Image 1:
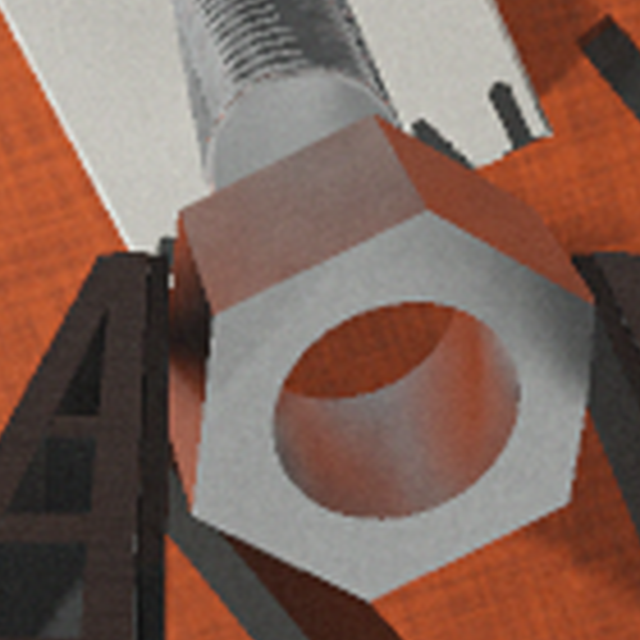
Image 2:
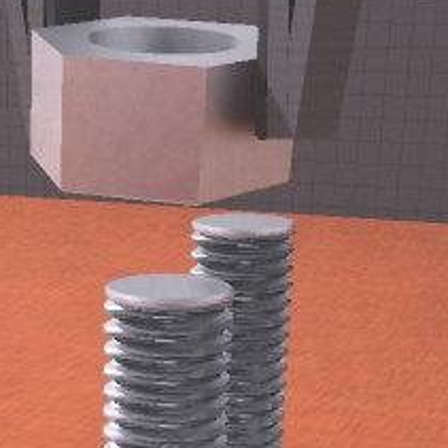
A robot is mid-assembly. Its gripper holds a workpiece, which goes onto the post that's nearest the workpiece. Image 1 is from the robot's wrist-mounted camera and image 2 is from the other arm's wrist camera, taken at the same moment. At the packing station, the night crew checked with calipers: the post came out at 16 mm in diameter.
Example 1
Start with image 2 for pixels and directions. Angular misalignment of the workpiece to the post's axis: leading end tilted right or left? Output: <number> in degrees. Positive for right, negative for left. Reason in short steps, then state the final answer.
Leading end at [157, 169]
10 mm back along its center line: [162, 75]
If it were straight, that would be at [159, 73]
The difference has a component of 3.0 px right
At about 9.25 px/mm, that's 3.0 / 9.25 = 0.3 mm
Its rear end leans asin(0.3 / 10) = 2° that way, so its leading end points left
So: -2
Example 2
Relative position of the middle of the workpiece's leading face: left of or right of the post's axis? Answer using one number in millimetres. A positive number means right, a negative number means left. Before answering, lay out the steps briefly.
Leading end at [157, 169], post at [169, 285]
Gap along the axis ≈ 13.7 mm
Pushed straight on, it lands at [154, 292]
Its miss has a component of 14.8 px left
Scale that way ≈ 8.56 px/mm
Offset = 14.8 / 8.56 = 1.7 mm
So: -1.7
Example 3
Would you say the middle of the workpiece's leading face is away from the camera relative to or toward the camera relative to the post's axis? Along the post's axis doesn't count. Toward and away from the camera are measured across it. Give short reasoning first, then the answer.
Image 2: leading end at [157, 169], post at [169, 285]
Image 1: leading end at [346, 299], post at [306, 164]
Let g be the gap along the axis, d the offset away from image 2's camera, and s the offset to the right in image 2
s ≈ -1.7 mm
In image 2 it looks 12.6 mm out along the axis: 0.98 g + 0.2 d = 12.6
In image 1 it looks 9.8 mm out along the axis: 0.42 g - 0.84 d - 0.33 s = 9.8
Solving: g = 13.7 mm, d = -4.1 mm
So: Toward
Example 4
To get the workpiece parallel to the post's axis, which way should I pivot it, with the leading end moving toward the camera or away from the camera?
Toward
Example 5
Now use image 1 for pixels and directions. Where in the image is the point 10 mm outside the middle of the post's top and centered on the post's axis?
[323, 221]
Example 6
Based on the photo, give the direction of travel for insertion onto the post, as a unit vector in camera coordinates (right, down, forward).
[-0.07, -0.27, 0.96]
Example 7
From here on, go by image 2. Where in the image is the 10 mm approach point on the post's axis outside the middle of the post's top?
[171, 198]
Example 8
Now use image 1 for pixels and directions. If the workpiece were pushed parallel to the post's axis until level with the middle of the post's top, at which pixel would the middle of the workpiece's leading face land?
[320, 215]
